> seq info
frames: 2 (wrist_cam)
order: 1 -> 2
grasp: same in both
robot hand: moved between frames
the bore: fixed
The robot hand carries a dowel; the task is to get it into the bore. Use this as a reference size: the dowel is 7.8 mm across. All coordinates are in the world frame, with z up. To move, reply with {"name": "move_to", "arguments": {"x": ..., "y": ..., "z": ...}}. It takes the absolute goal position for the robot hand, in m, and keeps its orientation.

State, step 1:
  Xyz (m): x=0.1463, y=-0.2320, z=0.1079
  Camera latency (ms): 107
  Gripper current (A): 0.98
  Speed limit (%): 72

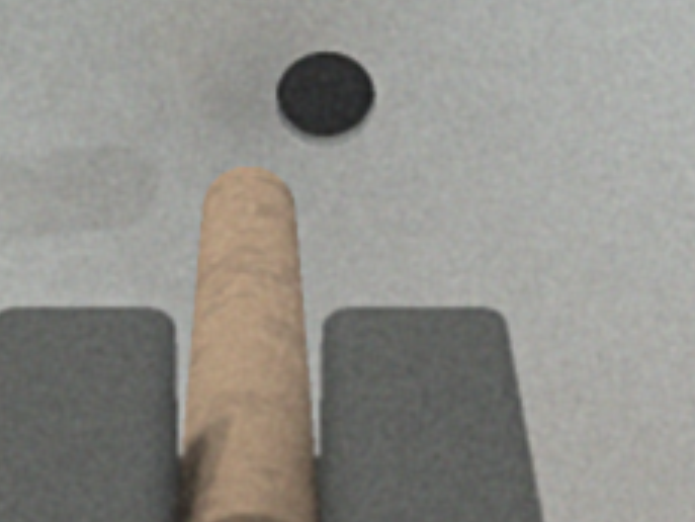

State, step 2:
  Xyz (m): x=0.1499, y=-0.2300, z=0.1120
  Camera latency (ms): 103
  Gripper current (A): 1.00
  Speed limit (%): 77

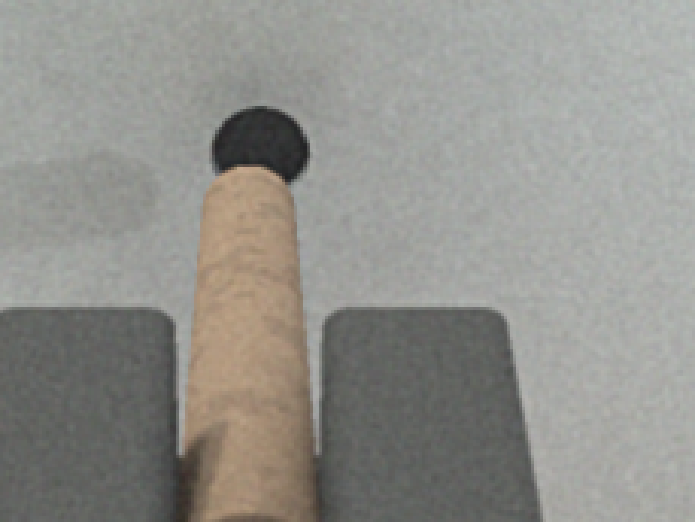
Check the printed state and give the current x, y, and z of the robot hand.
x=0.1499, y=-0.2300, z=0.1120
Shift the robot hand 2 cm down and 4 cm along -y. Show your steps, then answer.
Now at x=0.1499, y=-0.2300, z=0.1120
Move by x=0.0000, y=-0.0400, z=-0.0200
x: 0.1499 + 0.0000 = 0.1499
y: -0.2300 - 0.0400 = -0.2700
z: 0.1120 - 0.0200 = 0.0920
Final answer: {"name": "move_to", "arguments": {"x": 0.1499, "y": -0.2700, "z": 0.0920}}
